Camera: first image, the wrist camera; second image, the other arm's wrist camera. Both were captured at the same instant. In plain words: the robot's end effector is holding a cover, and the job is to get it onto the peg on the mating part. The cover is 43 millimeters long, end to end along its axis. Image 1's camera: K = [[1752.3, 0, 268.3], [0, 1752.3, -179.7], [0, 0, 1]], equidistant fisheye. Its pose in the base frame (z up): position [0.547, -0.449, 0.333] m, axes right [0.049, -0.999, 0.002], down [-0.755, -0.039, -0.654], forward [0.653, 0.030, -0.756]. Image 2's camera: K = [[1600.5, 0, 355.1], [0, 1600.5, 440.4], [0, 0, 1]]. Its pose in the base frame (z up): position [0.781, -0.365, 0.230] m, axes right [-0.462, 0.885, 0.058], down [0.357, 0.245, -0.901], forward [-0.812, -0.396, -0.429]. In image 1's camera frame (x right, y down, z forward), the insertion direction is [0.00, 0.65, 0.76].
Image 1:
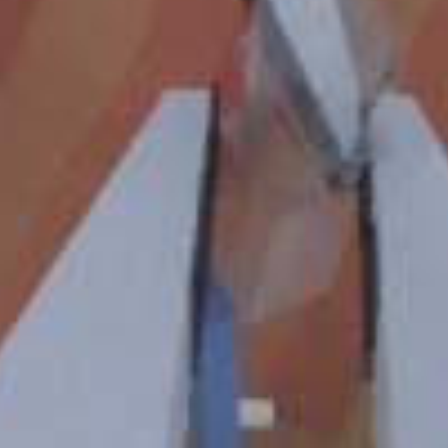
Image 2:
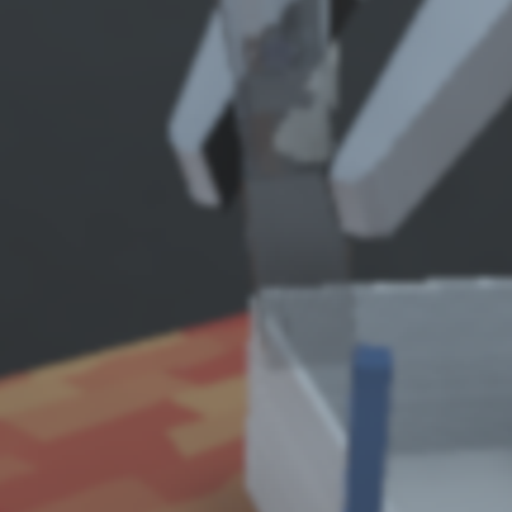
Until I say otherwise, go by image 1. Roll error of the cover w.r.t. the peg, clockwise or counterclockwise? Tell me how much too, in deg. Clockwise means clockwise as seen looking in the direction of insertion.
2° counterclockwise
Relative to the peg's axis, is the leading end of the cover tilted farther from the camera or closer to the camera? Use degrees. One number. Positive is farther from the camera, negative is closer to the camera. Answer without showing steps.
-3
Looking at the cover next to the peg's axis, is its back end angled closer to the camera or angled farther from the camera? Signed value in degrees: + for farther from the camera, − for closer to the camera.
3
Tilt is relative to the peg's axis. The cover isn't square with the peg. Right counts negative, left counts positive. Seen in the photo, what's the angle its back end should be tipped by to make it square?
8°
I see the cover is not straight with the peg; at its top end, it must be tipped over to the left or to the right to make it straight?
It must be tipped to the left.
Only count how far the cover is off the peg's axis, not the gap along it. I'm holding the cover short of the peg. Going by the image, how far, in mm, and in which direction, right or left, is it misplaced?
6 mm, right
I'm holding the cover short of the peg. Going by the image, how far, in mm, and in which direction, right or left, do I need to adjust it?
6 mm, left
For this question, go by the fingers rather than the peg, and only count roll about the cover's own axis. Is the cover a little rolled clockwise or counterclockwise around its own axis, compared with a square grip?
counterclockwise
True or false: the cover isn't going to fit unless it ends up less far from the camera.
True
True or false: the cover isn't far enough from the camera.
False
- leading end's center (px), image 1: (261, 262)
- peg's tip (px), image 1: (204, 296)
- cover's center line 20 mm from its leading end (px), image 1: (288, 163)
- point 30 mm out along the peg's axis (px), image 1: (195, 160)
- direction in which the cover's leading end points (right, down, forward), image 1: [-0.14, 0.69, 0.71]
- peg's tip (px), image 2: (372, 355)
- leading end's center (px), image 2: (310, 347)
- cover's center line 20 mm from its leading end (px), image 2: (291, 176)
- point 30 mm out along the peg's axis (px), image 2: (390, 95)
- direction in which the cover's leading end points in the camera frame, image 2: [0.09, 0.90, 0.43]
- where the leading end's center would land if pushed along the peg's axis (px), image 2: (310, 355)
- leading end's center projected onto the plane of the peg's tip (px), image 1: (261, 266)
